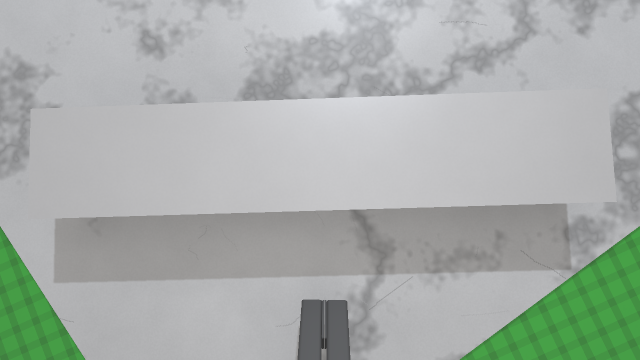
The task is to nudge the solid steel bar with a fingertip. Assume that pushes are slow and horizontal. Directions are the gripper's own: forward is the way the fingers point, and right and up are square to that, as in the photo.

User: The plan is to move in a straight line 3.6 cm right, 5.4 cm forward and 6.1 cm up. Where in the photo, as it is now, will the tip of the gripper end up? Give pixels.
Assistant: (411, 108)

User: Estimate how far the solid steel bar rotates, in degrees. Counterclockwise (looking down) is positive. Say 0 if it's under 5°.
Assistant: 22

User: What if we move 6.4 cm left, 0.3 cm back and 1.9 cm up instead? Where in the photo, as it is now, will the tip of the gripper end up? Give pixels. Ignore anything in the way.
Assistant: (149, 282)
